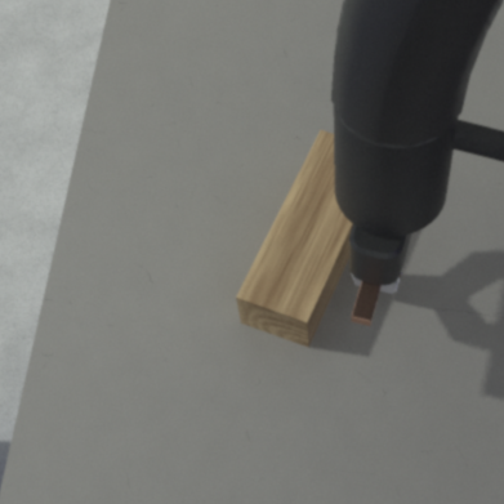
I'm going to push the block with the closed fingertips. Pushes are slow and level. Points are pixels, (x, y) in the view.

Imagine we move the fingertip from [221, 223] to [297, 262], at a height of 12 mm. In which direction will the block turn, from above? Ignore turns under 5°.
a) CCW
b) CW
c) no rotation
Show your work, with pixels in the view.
In the view, it goes mostly right.
The center of mass is at [314, 234].
The push's line passes below the center of mass.
Pushing right, below the center of mass, turns it counterclockwise.
Answer: a
